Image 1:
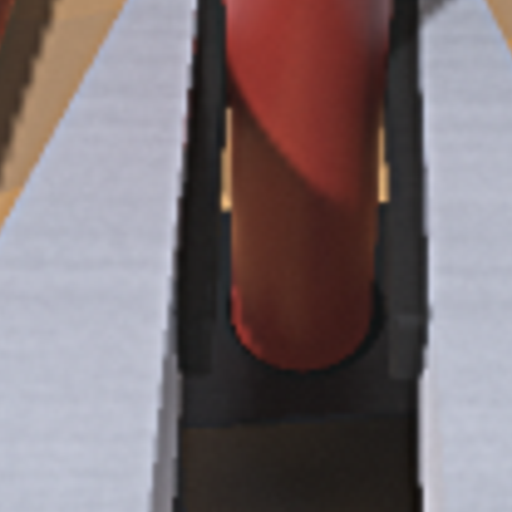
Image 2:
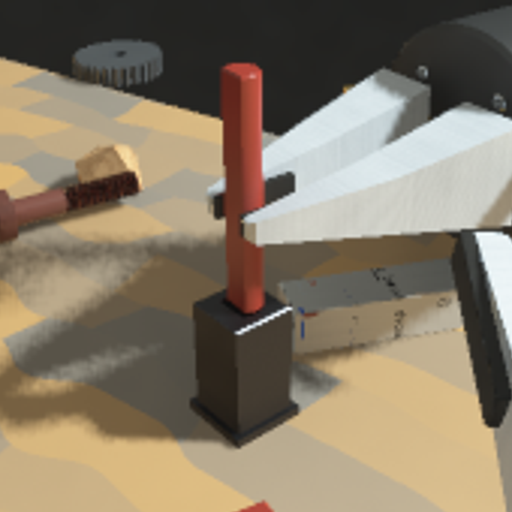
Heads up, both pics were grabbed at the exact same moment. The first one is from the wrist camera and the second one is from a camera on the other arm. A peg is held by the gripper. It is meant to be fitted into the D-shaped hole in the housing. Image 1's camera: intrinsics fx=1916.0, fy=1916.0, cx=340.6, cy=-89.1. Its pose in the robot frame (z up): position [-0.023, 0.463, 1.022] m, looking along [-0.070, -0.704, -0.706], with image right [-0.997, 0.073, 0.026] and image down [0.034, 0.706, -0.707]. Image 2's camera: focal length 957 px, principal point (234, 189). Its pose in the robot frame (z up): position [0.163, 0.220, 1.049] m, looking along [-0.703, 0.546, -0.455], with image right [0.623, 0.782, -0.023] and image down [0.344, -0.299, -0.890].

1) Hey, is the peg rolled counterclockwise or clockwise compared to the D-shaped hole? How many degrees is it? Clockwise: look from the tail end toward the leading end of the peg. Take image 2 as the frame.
clockwise, 4 degrees
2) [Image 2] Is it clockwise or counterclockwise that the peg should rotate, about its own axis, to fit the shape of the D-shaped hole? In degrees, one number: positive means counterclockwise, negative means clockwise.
4
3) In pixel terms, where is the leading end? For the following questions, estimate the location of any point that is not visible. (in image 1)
(301, 315)
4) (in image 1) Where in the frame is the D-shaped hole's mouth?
(306, 306)
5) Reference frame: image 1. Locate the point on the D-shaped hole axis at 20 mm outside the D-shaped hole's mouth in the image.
(310, 160)
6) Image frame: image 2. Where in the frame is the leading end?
(245, 303)
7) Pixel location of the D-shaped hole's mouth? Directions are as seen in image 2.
(241, 304)
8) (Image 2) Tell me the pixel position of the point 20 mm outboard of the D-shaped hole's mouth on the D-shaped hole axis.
(240, 248)
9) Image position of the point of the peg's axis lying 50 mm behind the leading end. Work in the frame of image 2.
(242, 156)
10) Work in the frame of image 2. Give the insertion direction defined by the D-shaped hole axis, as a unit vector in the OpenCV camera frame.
[0.02, 0.89, 0.46]
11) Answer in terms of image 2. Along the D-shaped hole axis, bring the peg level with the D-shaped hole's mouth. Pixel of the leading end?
(245, 304)
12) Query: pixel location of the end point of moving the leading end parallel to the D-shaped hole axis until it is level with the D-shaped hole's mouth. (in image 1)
(301, 316)
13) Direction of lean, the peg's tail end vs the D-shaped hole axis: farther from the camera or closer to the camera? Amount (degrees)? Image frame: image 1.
0 degrees
